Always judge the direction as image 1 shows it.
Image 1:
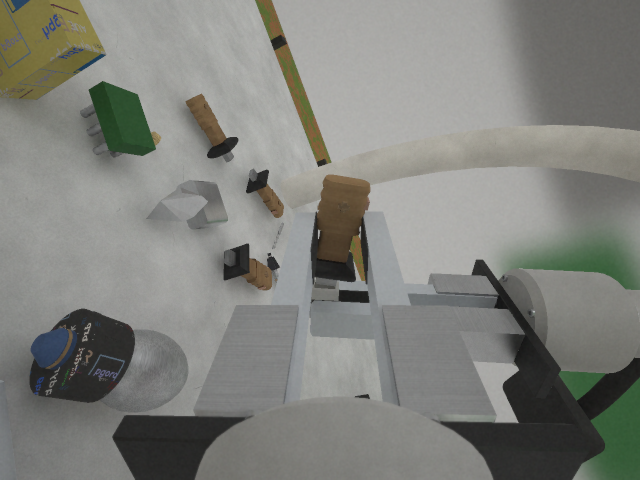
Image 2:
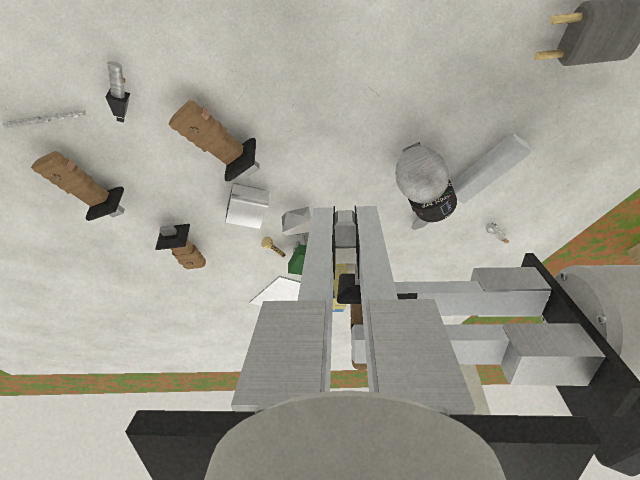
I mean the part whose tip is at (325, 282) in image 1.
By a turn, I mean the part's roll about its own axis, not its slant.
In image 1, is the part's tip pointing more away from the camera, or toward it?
away
